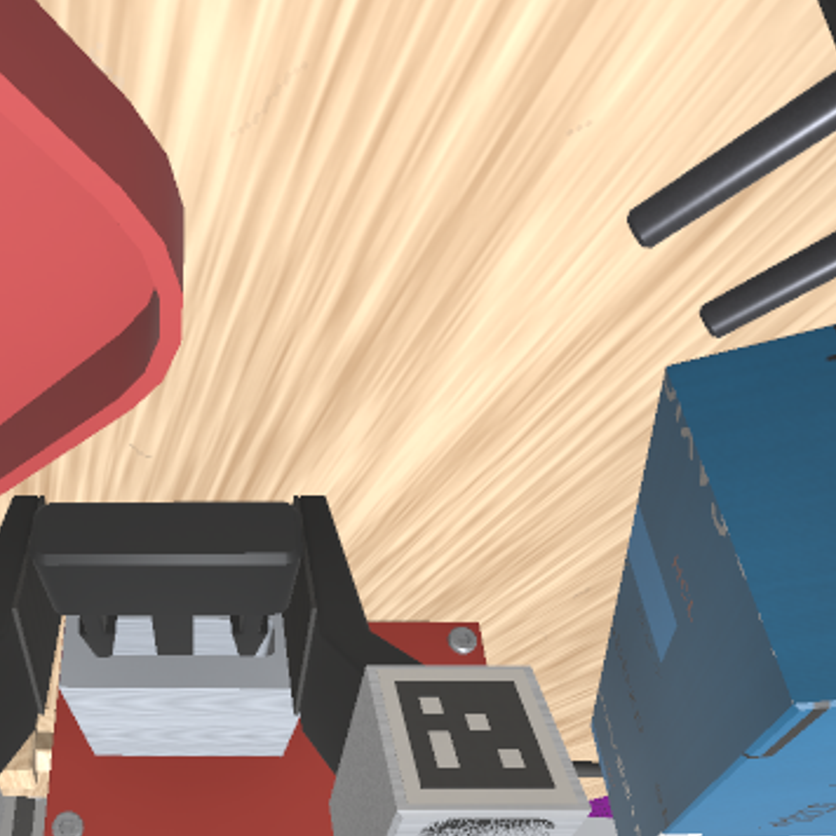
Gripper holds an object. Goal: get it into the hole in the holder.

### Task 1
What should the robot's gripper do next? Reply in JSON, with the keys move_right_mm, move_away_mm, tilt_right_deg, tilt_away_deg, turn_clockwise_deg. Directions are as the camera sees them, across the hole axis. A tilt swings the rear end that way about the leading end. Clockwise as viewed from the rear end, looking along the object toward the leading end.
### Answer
{"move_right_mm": 1.9, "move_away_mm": 1.3, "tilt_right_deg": 0, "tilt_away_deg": 0, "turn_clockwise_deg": 0}
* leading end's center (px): [175, 639]
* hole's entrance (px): [186, 637]
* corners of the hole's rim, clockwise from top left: [99, 618], [273, 619], [275, 655], [96, 654]
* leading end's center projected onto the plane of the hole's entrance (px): [175, 644]
